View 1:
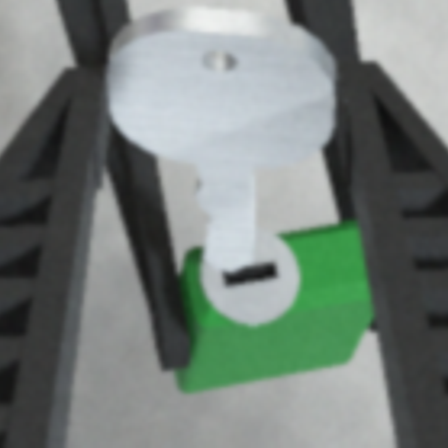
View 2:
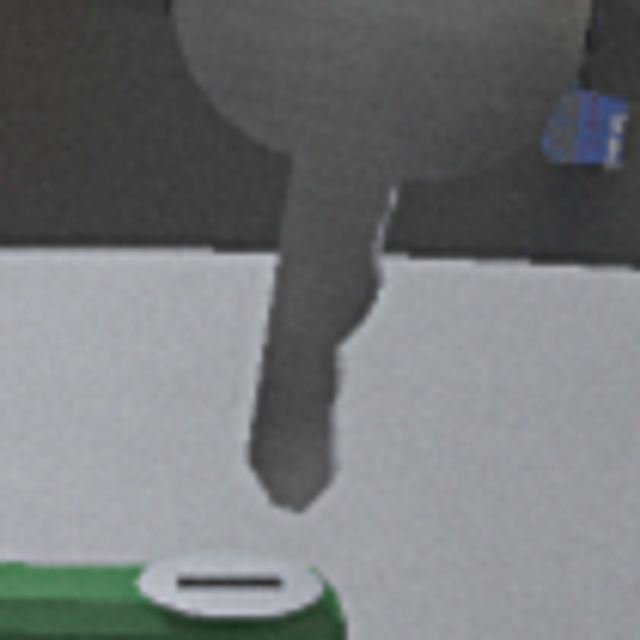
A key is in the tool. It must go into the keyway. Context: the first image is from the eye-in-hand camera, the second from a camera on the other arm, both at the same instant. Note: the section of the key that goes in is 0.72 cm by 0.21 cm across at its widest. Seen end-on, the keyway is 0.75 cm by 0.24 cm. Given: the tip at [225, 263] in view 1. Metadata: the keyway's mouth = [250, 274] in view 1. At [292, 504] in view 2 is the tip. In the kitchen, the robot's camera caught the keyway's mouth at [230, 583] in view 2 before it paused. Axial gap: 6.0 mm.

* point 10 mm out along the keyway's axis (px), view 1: [260, 244]
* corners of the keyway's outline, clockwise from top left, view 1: [221, 270], [275, 261], [279, 278], [225, 287]
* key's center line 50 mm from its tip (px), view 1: [219, 25]
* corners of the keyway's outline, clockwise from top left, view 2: [178, 576], [281, 578], [283, 590], [178, 588]
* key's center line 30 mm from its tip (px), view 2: [364, 89]
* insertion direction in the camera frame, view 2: [-0.04, 0.93, 0.38]
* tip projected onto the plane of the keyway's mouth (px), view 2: [287, 583]
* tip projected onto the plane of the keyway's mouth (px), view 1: [220, 280]
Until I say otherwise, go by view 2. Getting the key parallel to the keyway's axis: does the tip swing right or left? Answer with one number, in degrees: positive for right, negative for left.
+6
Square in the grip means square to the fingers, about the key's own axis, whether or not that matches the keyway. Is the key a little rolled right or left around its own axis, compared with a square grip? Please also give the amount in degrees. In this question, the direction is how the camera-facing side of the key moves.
left, 7°
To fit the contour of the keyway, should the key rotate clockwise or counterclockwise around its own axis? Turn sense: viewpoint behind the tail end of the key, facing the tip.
counterclockwise
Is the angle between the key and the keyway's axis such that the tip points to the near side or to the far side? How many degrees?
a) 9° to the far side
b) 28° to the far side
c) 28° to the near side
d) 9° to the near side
a
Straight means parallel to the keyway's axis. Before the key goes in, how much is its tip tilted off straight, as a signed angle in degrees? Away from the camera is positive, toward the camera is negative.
+9°
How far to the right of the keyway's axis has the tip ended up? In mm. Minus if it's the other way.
+4.1
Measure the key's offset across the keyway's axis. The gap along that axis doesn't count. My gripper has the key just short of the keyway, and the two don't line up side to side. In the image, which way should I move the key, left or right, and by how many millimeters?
Left, 4.1 mm
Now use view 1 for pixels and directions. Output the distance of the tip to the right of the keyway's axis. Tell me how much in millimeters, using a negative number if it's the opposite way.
-3.5
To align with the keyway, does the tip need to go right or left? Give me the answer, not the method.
right
